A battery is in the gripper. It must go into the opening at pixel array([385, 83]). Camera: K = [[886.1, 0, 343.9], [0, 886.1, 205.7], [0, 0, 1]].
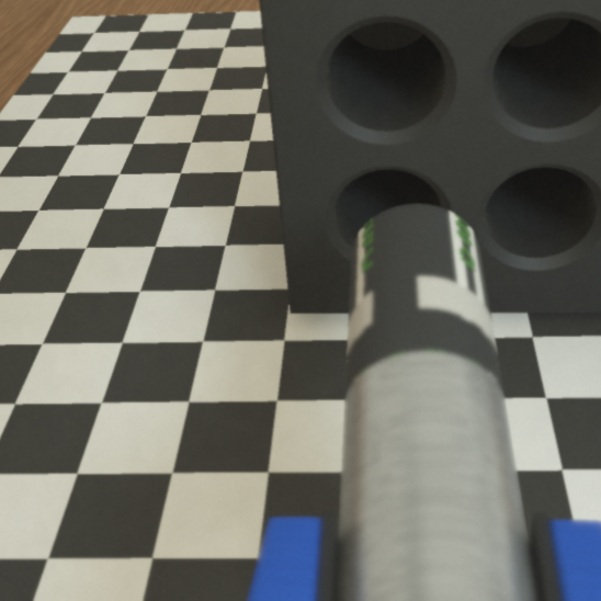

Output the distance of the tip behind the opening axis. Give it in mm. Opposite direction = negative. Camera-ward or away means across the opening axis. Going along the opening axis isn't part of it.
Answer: 15

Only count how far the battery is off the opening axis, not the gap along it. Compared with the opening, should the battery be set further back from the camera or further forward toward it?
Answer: Further forward

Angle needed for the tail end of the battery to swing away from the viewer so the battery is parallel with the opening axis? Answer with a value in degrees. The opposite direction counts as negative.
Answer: 0.7

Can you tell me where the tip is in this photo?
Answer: [415, 256]

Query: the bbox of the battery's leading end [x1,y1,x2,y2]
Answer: [351, 203, 479, 306]

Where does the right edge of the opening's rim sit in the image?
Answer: [446, 81]

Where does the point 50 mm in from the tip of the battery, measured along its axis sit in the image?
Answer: [430, 510]

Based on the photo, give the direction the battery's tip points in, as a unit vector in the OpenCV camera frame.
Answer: [0.03, -0.54, 0.84]

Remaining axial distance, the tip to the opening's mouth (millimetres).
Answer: 34 mm

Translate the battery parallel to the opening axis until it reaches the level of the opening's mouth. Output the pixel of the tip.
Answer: [411, 152]
